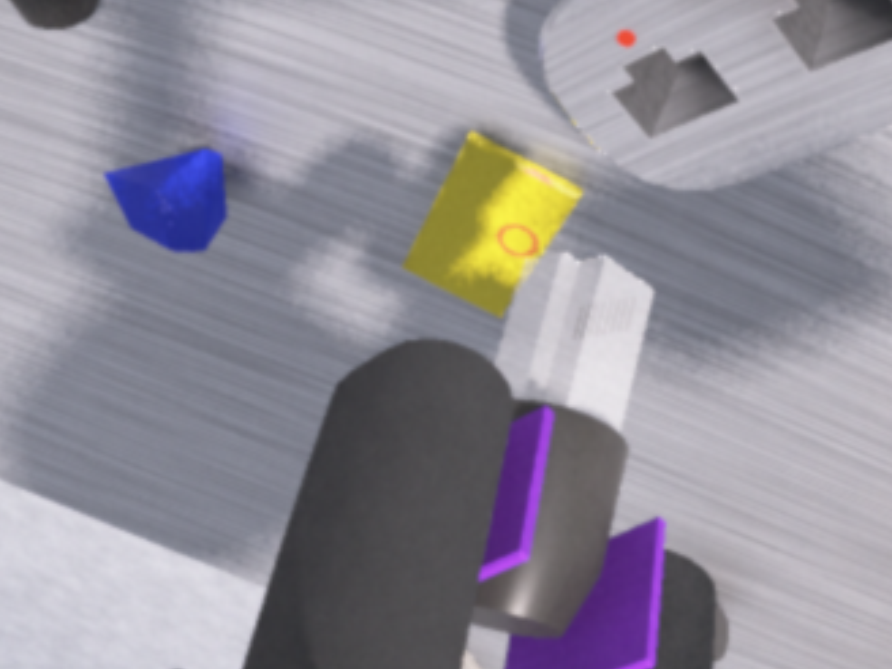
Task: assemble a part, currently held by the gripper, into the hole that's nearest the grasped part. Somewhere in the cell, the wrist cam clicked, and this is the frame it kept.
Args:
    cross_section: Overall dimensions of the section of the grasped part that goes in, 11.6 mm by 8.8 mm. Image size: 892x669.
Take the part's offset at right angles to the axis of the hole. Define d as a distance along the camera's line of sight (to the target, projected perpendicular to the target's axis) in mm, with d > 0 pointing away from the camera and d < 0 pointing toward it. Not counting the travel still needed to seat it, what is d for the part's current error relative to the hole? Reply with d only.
2
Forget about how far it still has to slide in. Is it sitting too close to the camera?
No
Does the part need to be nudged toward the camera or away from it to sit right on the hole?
Toward it
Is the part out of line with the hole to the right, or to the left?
left
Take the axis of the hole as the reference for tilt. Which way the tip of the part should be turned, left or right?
It should be turned to the right.
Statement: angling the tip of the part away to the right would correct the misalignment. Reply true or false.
true
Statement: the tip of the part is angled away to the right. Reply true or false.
false
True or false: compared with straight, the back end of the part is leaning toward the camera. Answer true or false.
false
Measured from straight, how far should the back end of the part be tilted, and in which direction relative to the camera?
16°, toward the camera
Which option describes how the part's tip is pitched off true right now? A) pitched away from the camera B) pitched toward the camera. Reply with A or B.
B
